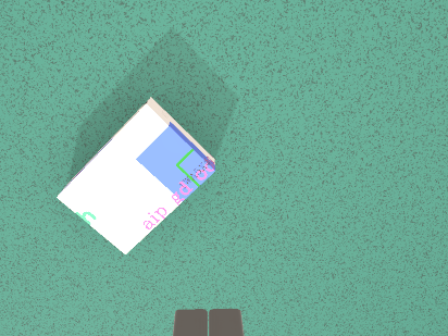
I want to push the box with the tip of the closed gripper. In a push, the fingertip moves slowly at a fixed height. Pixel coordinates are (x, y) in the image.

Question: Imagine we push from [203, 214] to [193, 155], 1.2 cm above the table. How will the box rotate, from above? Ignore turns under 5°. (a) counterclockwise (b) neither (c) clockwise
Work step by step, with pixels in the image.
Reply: In the image, it goes mostly up.
The center of mass is at [137, 177].
The push's line passes right of the center of mass.
Pushing up, right of the center of mass, turns it counterclockwise.
Answer: a
